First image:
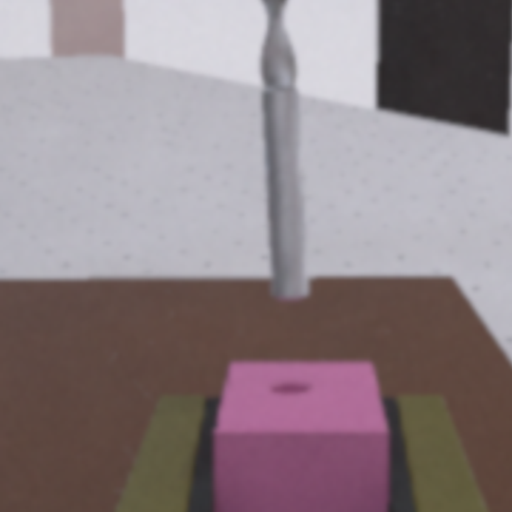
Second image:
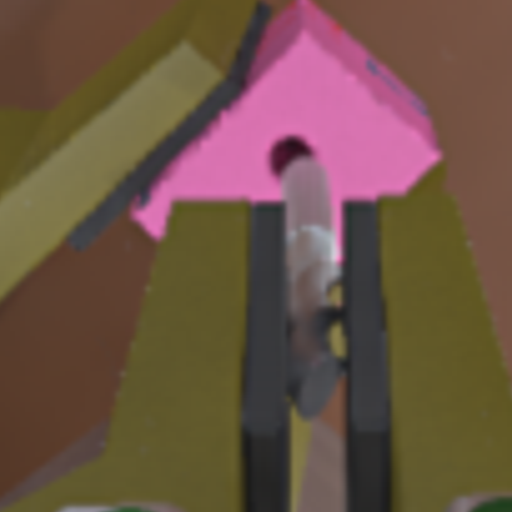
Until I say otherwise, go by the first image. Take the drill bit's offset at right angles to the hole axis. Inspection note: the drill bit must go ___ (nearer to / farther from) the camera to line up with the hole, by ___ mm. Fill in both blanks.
Nearer to, 2 mm

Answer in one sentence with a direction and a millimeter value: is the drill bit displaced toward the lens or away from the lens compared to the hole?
It is displaced 2 mm away from the lens.

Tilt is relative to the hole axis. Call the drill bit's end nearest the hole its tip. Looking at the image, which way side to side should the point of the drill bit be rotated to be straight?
Left

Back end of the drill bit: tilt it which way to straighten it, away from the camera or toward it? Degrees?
Toward the camera, 3°

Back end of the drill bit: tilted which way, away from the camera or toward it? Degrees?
Away from the camera, 3°

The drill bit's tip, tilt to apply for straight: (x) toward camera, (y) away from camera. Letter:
y
